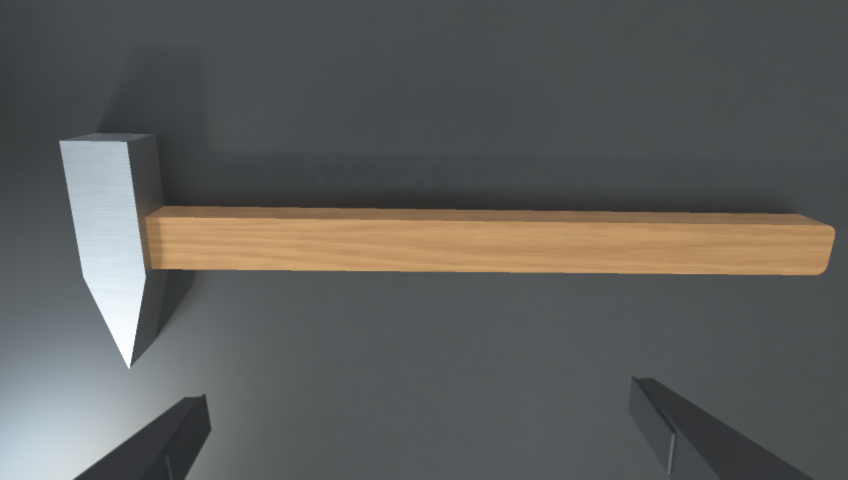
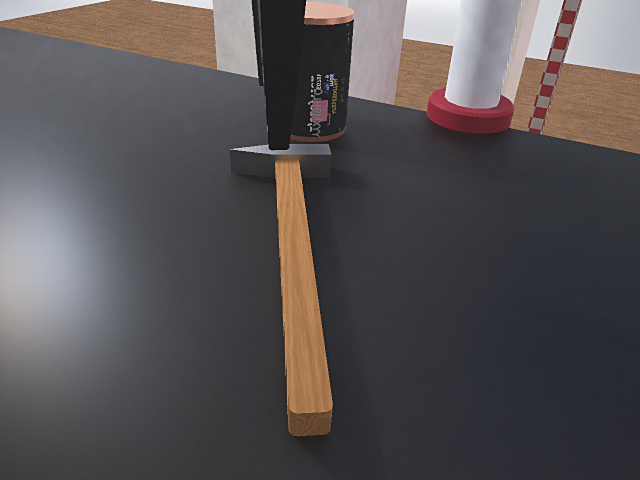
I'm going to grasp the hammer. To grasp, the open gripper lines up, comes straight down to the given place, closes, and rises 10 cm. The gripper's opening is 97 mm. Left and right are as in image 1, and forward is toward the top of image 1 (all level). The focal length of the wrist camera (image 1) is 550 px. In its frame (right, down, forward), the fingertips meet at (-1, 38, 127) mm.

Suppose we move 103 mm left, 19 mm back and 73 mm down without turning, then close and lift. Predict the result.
It's held firmly, and lifts cleanly.

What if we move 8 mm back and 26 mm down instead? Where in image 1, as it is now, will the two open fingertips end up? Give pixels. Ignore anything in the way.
(244, 381) and (591, 366)

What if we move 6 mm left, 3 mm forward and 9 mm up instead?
(164, 428) and (620, 408)

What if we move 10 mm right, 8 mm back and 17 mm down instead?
(274, 398) and (639, 383)
